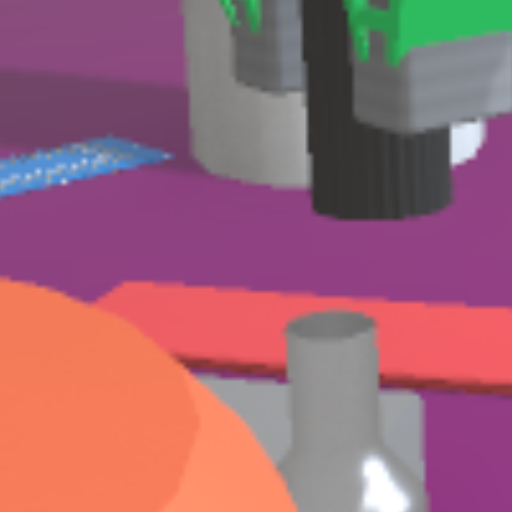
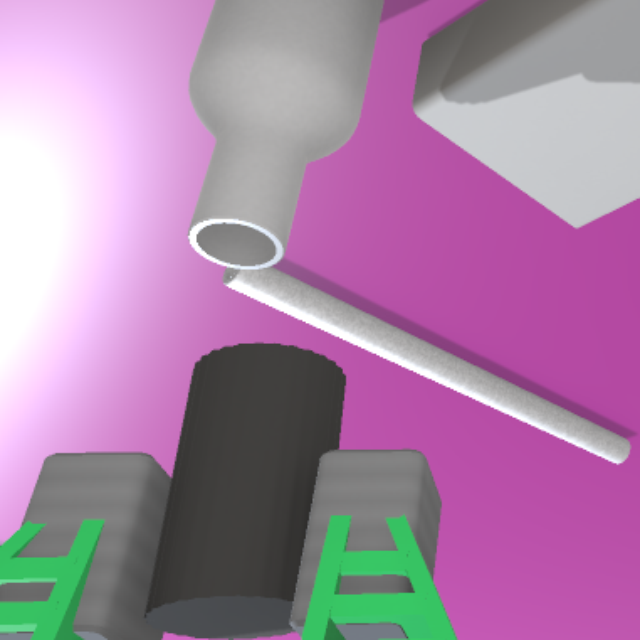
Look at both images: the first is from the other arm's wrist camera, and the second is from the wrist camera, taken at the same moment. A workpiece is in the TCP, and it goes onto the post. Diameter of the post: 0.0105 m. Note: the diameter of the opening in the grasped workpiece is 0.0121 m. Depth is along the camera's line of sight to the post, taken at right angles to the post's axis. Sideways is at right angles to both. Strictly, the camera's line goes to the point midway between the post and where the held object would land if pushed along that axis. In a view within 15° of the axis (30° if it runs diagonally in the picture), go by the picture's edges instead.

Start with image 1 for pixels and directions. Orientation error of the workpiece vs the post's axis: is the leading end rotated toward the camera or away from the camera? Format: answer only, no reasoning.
Toward
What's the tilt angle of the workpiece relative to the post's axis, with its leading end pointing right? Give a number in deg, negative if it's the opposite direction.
0
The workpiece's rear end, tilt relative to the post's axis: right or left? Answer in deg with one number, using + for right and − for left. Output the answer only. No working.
0
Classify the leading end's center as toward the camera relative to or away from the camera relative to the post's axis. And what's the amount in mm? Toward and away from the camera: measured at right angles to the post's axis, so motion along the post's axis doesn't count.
Away, 8 mm
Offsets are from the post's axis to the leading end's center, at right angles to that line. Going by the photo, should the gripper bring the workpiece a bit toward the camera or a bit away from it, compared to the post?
A bit toward the camera, 8 mm.
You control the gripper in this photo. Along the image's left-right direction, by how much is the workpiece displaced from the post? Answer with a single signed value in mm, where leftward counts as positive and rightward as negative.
-7 mm
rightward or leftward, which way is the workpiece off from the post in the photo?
rightward
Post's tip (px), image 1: (330, 325)
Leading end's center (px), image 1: (382, 205)
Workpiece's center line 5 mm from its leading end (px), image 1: (380, 163)
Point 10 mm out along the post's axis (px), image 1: (326, 242)
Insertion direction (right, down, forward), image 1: [0.05, 0.99, 0.11]
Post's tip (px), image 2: (236, 245)
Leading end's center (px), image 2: (271, 376)
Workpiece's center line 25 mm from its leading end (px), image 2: (238, 594)
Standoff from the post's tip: 12 mm
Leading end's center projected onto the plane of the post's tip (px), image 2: (290, 292)
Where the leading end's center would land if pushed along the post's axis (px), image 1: (386, 298)
